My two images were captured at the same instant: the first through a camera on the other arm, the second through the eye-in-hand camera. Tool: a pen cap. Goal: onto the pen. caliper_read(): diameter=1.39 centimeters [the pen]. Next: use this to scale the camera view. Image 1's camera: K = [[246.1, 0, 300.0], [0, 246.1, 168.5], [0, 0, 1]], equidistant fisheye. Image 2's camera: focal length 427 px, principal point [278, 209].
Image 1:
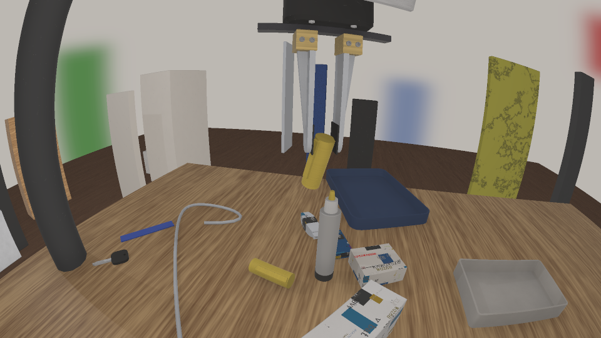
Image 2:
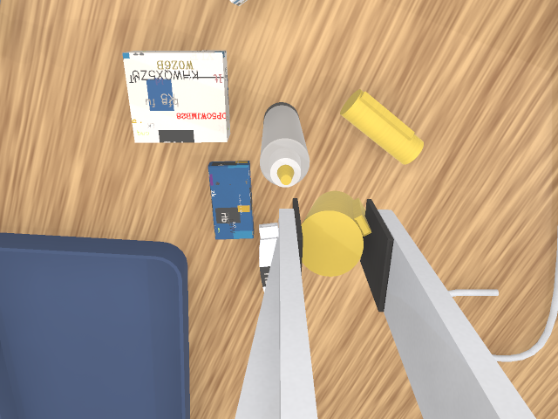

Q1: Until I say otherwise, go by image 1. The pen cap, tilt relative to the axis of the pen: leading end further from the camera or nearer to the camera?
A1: further
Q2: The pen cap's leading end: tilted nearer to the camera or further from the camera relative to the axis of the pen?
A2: further
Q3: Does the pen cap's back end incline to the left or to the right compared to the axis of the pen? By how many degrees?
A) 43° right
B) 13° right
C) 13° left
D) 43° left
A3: B
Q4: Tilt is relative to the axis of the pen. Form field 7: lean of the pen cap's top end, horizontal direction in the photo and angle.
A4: Right, 13°
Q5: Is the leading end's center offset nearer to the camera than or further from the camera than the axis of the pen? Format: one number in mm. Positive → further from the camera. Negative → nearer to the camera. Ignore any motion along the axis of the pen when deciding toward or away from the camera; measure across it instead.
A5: 7.5
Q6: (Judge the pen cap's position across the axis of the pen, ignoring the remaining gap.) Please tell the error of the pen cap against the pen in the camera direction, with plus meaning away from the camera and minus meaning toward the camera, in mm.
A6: +7.5 mm
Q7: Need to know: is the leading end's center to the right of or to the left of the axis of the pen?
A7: left
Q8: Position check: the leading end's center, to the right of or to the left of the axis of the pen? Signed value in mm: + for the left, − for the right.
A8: 22.0
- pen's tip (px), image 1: [332, 191]
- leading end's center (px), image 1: [310, 183]
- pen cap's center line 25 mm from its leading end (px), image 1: [317, 162]
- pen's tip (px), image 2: [286, 180]
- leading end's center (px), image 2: [334, 214]
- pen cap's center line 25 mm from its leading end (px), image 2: [332, 225]
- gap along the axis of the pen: 2.9 mm
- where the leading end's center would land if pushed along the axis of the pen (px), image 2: [334, 211]
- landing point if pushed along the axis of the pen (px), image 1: [310, 186]
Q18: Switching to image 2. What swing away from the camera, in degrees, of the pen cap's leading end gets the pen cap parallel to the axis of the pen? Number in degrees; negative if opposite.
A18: -17
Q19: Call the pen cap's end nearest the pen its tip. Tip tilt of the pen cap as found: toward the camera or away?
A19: As found, the tip is tilted 17° away from the camera.
